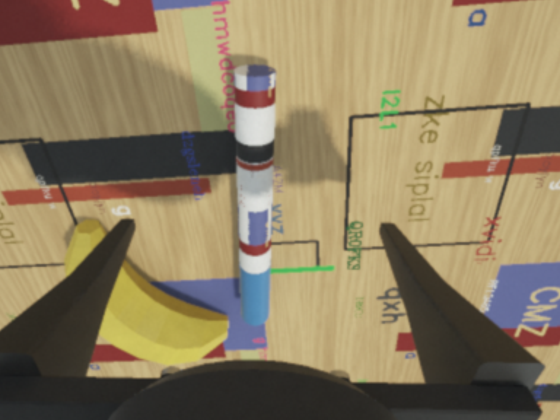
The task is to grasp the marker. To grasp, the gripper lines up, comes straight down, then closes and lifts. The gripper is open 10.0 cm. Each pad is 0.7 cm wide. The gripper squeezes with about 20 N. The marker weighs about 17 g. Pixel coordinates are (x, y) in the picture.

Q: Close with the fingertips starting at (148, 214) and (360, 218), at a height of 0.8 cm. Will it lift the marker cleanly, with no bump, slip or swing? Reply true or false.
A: true
